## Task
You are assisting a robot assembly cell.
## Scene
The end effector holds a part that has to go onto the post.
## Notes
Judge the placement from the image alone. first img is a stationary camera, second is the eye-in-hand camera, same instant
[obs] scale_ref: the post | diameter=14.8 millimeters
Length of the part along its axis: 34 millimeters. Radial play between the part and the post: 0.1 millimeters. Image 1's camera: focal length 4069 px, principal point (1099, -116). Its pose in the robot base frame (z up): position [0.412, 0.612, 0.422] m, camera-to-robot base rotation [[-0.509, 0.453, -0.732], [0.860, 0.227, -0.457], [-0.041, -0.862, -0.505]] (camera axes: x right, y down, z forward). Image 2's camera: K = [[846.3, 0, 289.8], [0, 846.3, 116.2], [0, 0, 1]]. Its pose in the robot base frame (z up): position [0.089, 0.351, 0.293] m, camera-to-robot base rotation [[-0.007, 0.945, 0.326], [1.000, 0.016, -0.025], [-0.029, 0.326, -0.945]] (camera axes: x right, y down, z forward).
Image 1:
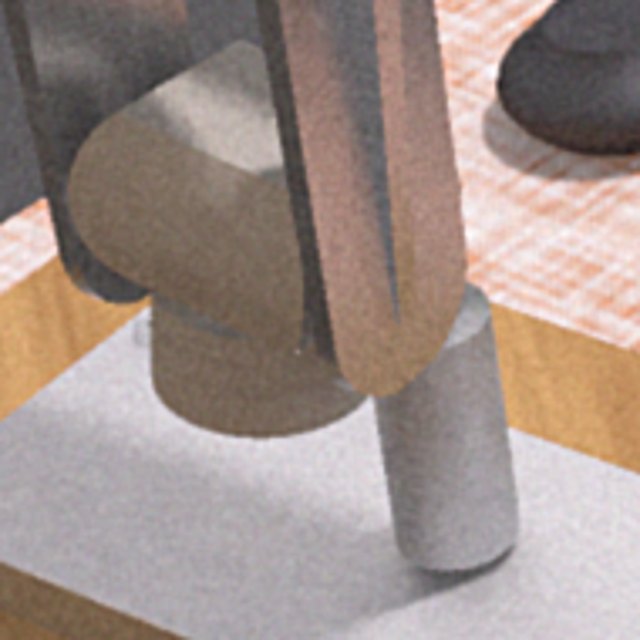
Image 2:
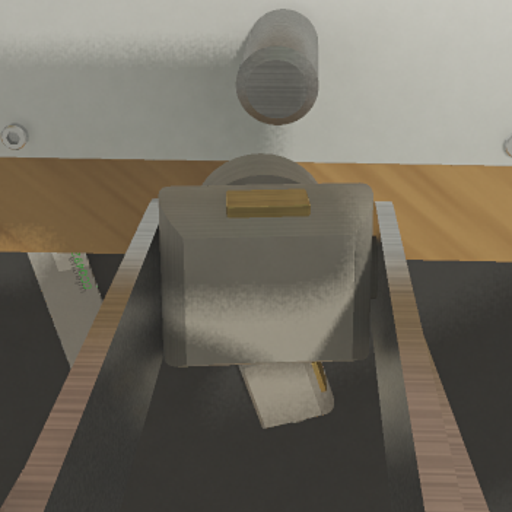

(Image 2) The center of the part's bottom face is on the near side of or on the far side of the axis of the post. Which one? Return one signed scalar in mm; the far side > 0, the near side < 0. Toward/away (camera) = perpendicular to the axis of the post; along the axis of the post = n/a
23.2

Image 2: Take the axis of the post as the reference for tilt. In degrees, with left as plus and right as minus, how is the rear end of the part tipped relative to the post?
-5°

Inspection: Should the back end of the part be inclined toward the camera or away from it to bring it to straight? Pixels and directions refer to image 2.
The back end should be inclined 6° away from the camera.
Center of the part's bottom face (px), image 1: (265, 373)
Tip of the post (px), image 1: (423, 299)
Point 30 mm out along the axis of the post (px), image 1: (389, 79)
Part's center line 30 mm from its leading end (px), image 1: (266, 141)
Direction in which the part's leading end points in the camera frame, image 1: [-0.10, 0.87, 0.47]
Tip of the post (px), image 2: (276, 89)
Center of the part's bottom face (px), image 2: (260, 218)
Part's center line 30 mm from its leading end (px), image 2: (268, 289)
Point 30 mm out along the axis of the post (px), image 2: (267, 151)
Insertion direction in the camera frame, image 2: [0.03, -0.33, 0.94]
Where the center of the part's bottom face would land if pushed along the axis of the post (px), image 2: (261, 208)
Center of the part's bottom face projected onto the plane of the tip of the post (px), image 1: (271, 403)
